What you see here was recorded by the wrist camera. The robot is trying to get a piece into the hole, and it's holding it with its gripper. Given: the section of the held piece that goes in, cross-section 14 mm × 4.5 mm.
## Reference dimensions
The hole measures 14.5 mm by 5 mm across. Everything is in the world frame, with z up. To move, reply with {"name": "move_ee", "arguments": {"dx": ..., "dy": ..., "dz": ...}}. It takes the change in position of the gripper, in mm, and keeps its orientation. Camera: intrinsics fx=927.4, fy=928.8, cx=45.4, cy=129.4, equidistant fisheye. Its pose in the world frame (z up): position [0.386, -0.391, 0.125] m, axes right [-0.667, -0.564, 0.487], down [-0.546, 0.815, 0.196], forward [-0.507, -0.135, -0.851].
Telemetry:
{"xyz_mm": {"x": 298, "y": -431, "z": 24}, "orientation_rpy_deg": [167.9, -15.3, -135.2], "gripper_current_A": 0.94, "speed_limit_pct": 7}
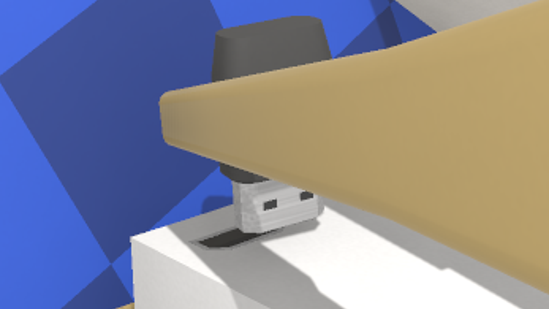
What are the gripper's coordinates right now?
{"x": 298, "y": -431, "z": 24}

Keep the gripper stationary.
{"name": "move_ee", "arguments": {"dx": 0, "dy": 0, "dz": 0}}
